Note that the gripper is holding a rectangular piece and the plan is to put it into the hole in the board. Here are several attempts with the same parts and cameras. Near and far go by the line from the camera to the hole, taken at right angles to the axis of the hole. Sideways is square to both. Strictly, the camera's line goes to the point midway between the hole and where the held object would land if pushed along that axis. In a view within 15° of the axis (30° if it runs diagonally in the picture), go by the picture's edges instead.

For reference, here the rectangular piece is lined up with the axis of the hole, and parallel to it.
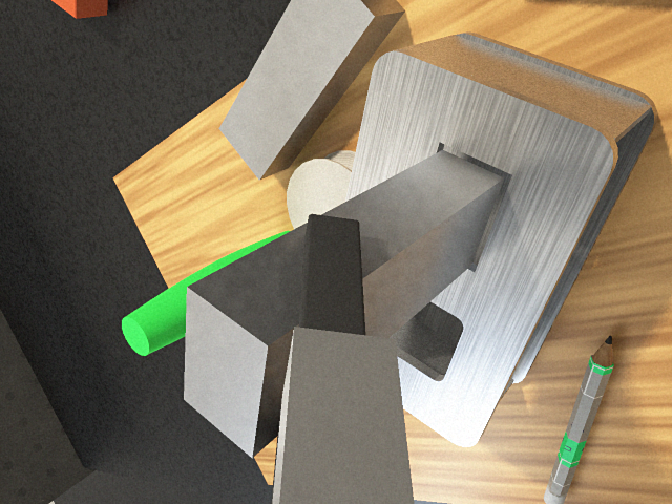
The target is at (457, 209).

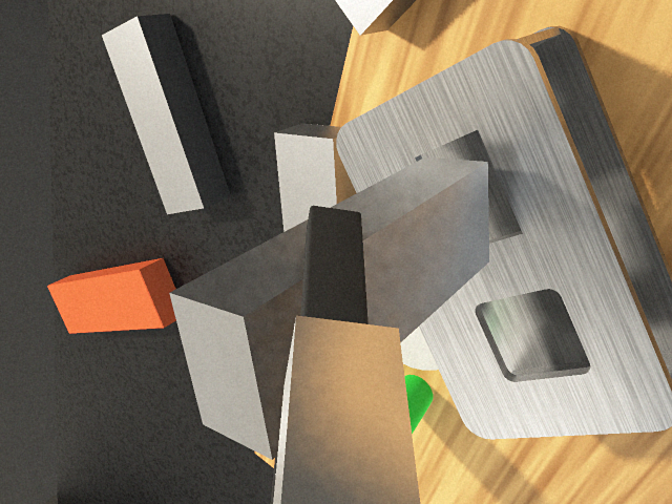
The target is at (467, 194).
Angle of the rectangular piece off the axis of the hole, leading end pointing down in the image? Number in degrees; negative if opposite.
-2

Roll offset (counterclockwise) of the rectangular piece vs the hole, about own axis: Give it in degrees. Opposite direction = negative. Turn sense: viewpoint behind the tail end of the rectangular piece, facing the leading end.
-24

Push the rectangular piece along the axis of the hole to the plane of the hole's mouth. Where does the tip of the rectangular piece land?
(471, 198)

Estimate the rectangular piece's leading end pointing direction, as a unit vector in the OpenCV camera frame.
[0.61, -0.38, 0.70]

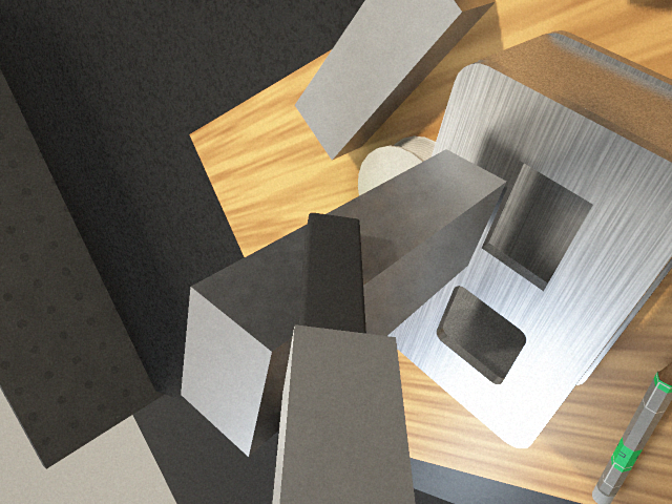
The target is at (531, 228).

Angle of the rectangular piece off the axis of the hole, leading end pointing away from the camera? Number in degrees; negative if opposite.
9

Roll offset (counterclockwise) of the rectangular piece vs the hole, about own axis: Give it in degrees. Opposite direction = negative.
1

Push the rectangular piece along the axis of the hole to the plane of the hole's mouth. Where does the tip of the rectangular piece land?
(476, 196)

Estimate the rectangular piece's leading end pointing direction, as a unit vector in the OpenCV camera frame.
[0.61, -0.38, 0.70]

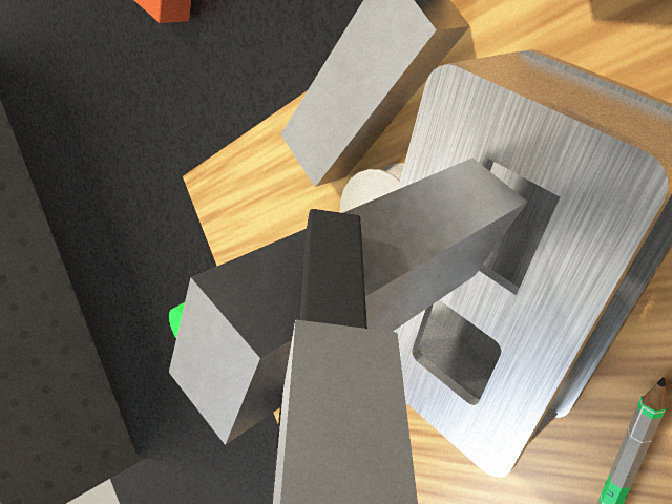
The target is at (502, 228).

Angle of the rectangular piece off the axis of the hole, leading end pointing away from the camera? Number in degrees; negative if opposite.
2

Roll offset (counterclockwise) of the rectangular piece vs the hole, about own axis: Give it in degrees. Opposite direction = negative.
-12

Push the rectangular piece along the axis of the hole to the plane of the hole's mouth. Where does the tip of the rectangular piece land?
(480, 215)

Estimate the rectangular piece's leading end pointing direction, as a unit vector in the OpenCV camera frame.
[0.68, -0.33, 0.66]

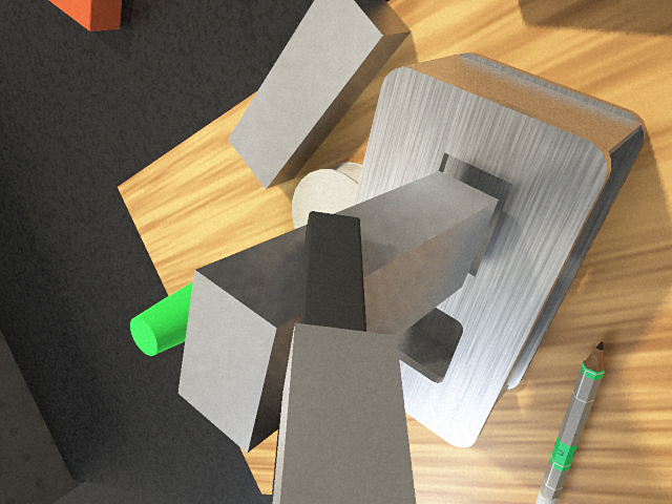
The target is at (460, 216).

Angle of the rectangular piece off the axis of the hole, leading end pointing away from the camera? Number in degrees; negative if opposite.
3

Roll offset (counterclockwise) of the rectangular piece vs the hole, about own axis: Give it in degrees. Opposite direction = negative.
0

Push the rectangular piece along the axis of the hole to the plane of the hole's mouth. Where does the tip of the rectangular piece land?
(464, 220)

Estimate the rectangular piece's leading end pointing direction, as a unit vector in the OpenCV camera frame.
[0.59, -0.29, 0.76]

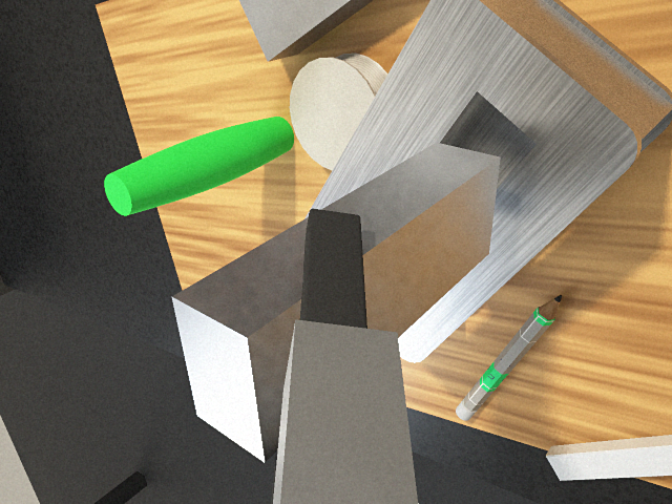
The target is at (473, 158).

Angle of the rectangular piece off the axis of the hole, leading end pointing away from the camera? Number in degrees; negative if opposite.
-2

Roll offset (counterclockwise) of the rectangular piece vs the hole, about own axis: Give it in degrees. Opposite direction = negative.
31

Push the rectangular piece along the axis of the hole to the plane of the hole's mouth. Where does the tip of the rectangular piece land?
(485, 182)

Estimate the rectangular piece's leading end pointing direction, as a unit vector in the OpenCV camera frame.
[0.63, -0.42, 0.66]

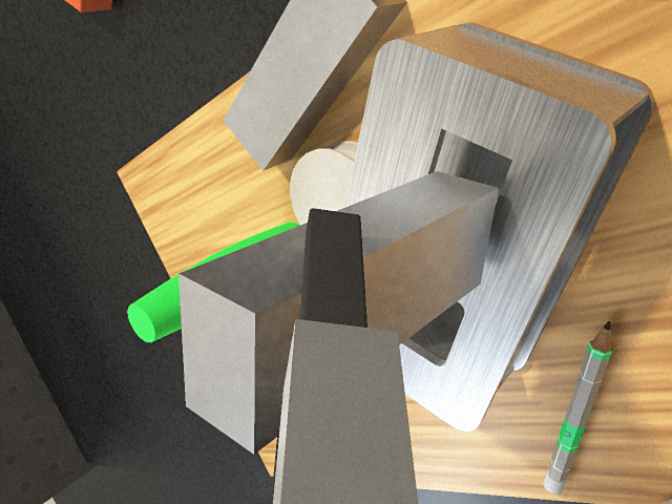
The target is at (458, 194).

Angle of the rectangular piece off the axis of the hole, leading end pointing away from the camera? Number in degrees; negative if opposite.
3

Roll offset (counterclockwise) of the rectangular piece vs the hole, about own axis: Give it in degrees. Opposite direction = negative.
11

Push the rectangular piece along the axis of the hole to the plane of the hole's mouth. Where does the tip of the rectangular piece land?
(467, 221)

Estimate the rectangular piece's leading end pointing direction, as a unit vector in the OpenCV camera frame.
[0.62, -0.29, 0.72]

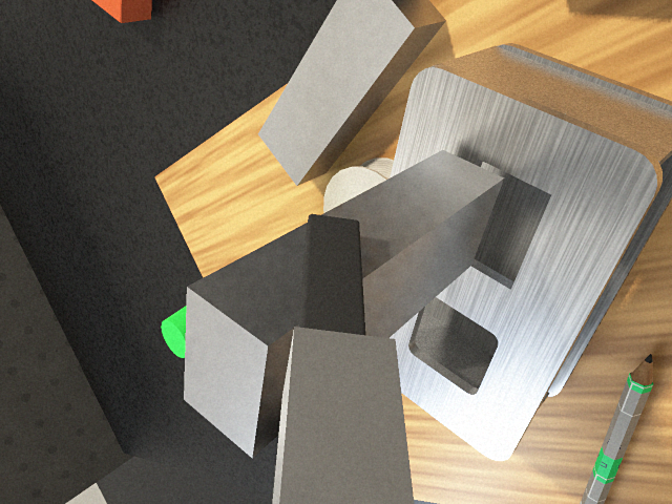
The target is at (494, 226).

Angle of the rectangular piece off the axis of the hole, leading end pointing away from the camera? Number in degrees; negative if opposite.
3

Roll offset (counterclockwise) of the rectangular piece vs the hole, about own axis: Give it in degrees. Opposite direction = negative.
0

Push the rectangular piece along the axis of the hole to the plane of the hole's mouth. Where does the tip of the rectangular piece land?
(464, 204)

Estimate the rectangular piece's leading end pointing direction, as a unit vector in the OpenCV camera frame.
[0.61, -0.38, 0.70]
